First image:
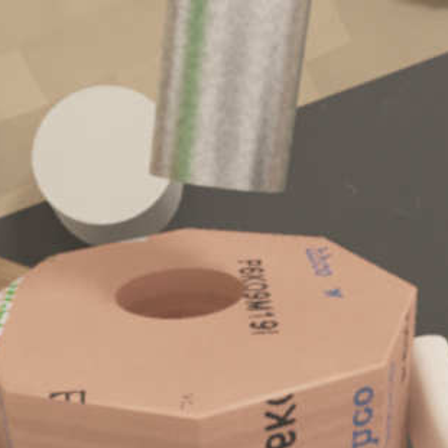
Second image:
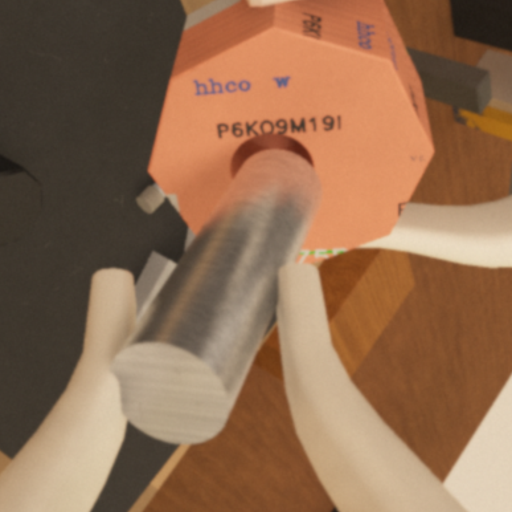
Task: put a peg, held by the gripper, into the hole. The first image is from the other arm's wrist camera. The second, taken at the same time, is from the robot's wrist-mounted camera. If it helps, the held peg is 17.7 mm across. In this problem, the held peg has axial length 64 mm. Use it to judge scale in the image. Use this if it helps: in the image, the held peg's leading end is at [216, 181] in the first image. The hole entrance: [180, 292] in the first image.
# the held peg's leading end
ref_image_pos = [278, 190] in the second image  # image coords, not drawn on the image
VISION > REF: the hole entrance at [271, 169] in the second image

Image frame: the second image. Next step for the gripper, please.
Swing the peg's rear end 12 deg to the right and 9 deg away from the viewer, pivoting on its tip. Move the peg 1.7 mm to the left and 6.1 mm away from the viewer. Then push it straight in.
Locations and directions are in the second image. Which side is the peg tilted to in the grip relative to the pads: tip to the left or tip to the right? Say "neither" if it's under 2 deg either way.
right
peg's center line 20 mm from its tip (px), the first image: [237, 15]
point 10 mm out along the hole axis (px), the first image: [175, 223]
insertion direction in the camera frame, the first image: [0.06, 0.87, 0.48]
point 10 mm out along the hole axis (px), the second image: [269, 196]
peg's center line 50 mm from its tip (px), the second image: [200, 334]
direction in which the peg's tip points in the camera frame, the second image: [0.31, -0.52, 0.80]
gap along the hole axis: 16.1 mm
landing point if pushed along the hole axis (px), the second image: [281, 146]
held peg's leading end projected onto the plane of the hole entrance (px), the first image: [222, 296]
